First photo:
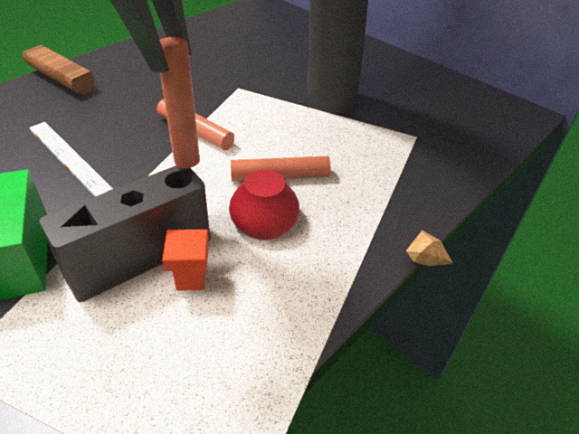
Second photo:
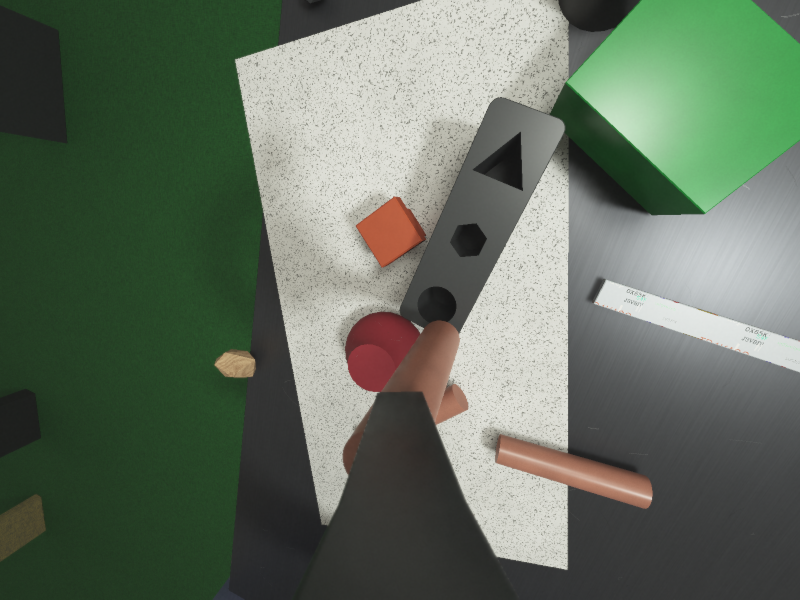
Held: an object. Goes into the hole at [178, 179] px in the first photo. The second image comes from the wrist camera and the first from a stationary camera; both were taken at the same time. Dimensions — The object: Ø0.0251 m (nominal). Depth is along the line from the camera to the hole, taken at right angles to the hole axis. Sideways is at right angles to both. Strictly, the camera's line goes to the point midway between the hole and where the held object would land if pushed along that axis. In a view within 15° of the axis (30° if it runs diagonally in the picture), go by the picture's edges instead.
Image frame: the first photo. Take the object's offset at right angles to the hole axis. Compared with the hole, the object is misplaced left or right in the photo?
Right

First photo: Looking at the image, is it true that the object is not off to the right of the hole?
No

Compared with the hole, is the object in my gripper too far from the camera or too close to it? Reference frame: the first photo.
It's too far from the camera.
